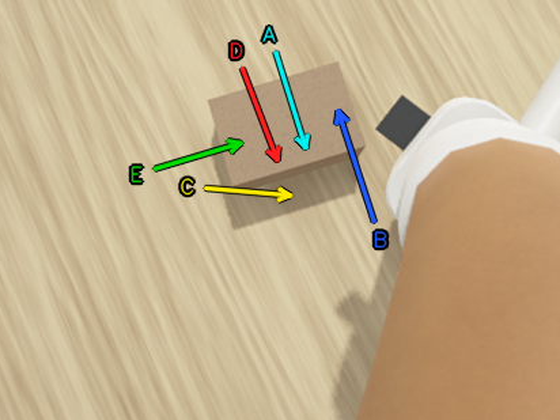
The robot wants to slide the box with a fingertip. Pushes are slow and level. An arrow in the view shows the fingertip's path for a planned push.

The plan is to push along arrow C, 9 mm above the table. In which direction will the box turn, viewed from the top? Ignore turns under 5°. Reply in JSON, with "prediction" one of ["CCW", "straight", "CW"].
{"prediction": "CCW"}
